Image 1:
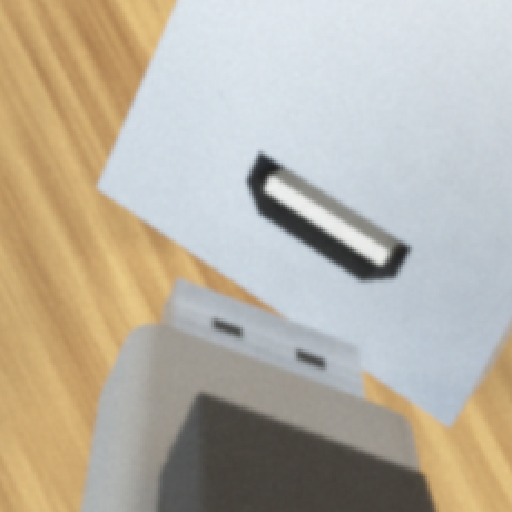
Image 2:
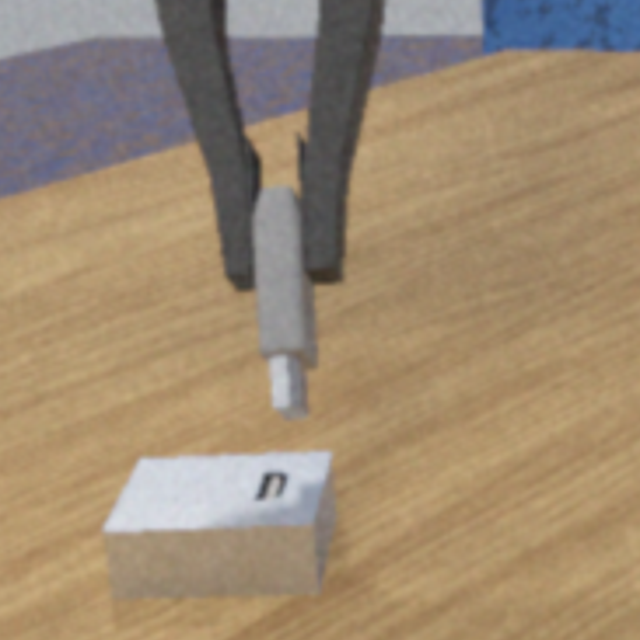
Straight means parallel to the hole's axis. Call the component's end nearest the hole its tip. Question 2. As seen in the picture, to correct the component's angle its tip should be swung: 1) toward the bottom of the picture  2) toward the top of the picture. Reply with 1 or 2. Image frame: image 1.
1
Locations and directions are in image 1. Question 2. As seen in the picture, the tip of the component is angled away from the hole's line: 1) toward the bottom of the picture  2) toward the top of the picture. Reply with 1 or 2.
2
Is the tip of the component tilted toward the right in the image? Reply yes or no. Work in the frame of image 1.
no
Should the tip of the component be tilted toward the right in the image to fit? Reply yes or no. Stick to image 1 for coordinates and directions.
yes
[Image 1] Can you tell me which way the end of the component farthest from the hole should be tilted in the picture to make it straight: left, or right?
Left
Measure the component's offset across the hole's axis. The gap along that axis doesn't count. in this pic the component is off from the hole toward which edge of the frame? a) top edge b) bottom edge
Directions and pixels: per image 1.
b
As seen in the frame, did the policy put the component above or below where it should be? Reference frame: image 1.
Below
